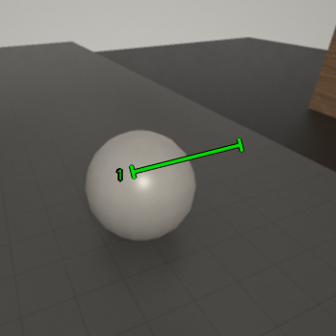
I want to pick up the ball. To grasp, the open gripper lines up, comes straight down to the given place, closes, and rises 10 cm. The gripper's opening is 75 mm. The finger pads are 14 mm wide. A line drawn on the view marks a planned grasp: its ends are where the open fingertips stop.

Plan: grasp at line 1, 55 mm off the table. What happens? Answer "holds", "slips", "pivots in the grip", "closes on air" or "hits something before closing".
hits something before closing
